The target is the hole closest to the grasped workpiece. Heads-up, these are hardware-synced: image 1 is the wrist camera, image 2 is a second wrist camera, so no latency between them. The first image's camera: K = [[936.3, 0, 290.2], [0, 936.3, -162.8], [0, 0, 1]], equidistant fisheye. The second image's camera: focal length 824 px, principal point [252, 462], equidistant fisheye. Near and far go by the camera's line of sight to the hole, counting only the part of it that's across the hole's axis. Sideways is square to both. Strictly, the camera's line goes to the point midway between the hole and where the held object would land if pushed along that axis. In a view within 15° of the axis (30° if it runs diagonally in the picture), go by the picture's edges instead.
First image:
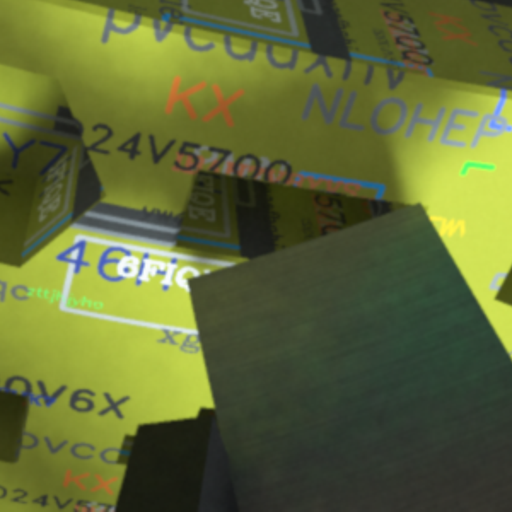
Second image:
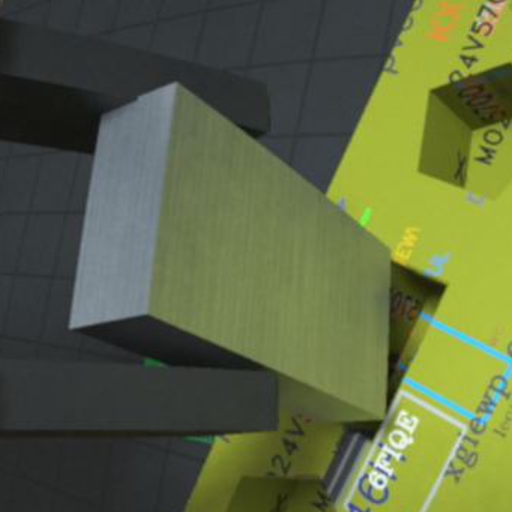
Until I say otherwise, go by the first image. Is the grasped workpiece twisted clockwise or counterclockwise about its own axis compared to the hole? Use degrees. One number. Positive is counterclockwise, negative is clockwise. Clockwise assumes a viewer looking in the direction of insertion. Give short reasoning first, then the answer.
Across its tip, its midline runs from [200, 311] to [427, 236]
Matched to the hole, that would run from [199, 267] to [421, 280]
So it's rolled about 30° counterclockwise
=> 30
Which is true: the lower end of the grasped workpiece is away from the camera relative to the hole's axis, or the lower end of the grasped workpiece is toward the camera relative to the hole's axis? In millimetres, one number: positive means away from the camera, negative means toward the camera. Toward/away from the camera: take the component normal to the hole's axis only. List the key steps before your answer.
The first image: tip at [315, 276], hole at [300, 231]
The second image: tip at [355, 335], hole at [379, 348]
Let g be the gap along the axis, d the offset away from the first image's camera, and s the offset to the right in the first image
s ≈ 1.0 mm
In the first image it looks 7.5 mm out along the axis: 0.65 g + 0.76 d = 7.5
In the second image it looks 5.6 mm out along the axis: 0.51 g - 0.82 d + 0.25 s = 5.6
Solving: g = 11.1 mm, d = 0.4 mm
=> 0.4
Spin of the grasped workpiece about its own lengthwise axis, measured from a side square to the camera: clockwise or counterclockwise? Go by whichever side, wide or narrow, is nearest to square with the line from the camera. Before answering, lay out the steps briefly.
Across its tip, its midline runs from [200, 311] to [427, 236]
Square to the camera, that would run from [202, 314] to [427, 233]
So it's rolled about 2° clockwise
=> Clockwise
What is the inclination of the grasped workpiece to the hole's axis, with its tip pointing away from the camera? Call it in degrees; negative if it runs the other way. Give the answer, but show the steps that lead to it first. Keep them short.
Tip at [315, 276]
30 mm back along its center line: [371, 420]
If it were straight, that would be at [345, 422]
The difference has a component of 3.6 px away from the camera
At about 4.43 px/mm, that's 3.6 / 4.43 = 0.8 mm
Its tail end leans asin(0.8 / 30) = 2° that way, so its tip points toward the camera
=> -2
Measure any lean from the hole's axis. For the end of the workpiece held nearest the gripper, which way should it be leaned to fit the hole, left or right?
left
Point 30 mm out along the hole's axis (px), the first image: [325, 362]
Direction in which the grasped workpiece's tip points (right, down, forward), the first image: [-0.22, -0.27, 0.94]
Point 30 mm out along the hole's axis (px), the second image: [303, 323]
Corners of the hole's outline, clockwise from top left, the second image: [386, 257], [446, 284], [370, 441], [316, 408]
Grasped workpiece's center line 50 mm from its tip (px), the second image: [207, 249]
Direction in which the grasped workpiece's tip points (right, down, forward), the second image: [0.58, 0.16, 0.80]
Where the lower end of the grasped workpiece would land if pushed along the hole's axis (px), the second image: [381, 344]
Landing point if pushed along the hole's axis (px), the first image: [306, 231]
